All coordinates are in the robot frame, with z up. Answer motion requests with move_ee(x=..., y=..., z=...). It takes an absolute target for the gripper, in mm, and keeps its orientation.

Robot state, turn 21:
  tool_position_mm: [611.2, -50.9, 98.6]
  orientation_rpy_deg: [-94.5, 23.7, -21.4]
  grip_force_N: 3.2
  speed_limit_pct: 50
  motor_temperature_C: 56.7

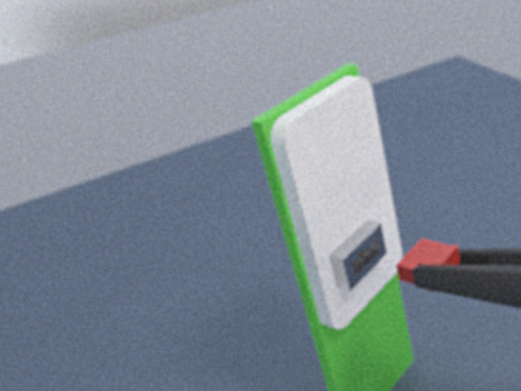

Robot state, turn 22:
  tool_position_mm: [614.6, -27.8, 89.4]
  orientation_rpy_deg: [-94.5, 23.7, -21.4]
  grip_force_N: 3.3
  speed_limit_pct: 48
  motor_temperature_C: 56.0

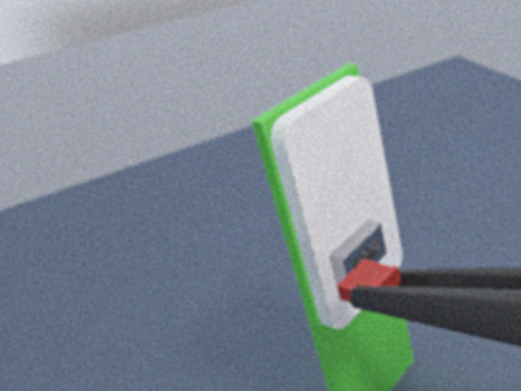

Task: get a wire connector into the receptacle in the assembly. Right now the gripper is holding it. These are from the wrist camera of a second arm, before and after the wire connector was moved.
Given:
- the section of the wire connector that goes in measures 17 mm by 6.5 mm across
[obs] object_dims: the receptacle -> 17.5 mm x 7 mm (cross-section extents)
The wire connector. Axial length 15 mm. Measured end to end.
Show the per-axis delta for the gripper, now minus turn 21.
[3.4, 23.1, -9.2]
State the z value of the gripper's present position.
89.4 mm
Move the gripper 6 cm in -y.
move_ee(x=614.6, y=-87.8, z=89.4)
